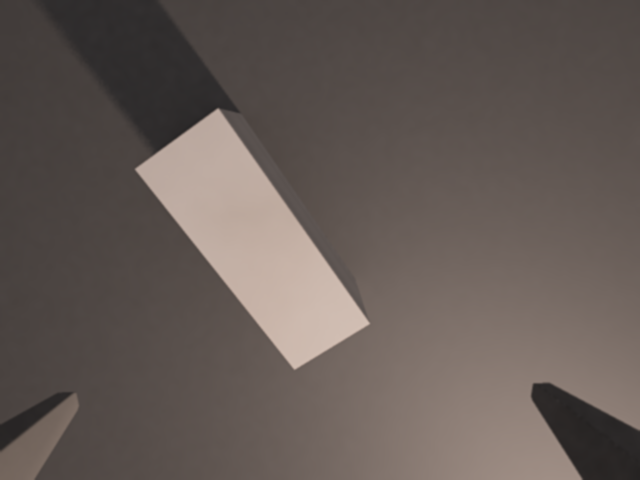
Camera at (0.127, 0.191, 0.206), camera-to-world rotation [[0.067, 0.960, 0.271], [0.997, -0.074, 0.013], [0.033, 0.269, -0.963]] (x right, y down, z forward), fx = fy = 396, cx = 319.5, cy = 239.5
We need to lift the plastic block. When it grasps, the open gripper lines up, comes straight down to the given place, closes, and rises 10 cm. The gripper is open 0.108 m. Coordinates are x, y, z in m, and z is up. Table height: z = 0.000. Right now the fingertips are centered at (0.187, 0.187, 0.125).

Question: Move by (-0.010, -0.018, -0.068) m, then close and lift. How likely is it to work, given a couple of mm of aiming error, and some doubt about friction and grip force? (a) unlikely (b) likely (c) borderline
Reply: a

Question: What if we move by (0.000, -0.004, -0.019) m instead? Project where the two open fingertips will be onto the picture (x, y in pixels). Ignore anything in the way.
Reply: (101, 356) and (483, 349)

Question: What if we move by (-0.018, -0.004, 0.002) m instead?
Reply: (34, 337) and (524, 330)

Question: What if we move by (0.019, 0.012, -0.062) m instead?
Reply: (206, 334) and (473, 330)
